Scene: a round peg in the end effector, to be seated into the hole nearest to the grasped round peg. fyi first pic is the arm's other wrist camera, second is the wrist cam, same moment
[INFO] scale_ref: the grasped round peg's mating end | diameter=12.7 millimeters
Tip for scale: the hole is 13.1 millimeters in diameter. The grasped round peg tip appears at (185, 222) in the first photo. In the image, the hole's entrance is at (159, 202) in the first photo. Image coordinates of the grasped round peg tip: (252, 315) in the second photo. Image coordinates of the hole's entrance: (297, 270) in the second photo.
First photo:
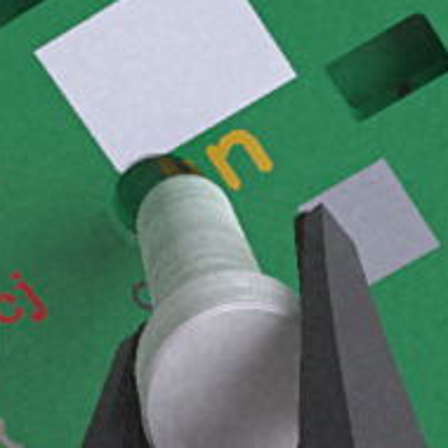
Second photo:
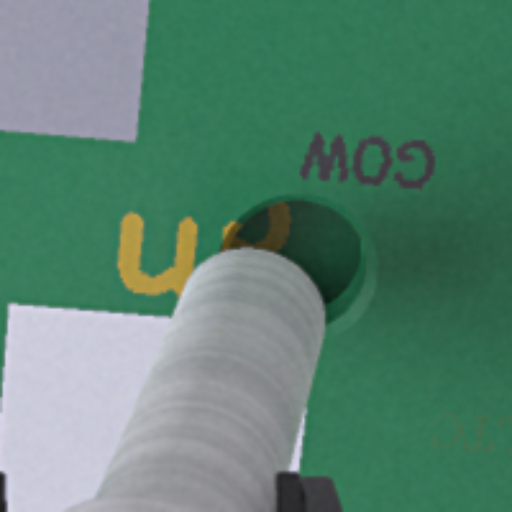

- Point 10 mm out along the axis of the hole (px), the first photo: (155, 237)
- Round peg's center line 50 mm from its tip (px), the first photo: (239, 392)
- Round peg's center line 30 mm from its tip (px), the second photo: (187, 505)
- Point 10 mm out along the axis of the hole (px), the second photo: (306, 315)
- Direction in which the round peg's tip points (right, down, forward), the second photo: [0.21, -0.25, 0.95]
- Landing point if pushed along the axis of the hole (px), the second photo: (245, 266)
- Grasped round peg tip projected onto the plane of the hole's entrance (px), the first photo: (187, 185)
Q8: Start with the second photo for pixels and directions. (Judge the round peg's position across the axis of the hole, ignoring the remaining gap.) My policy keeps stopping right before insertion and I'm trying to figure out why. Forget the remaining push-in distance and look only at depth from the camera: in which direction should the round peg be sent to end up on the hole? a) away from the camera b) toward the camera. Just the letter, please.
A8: a
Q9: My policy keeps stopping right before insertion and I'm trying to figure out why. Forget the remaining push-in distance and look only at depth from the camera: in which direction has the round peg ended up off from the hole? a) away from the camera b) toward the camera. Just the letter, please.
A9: b
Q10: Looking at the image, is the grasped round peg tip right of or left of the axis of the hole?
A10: Left
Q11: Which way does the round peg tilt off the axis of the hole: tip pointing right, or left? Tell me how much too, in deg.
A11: Right, 13 degrees
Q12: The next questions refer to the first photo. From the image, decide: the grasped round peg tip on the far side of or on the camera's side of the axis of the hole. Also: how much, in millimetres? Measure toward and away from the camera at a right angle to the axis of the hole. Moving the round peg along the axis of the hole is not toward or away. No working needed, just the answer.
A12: Camera's side, 3.0 mm
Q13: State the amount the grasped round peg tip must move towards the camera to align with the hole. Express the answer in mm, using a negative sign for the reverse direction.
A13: -3.0
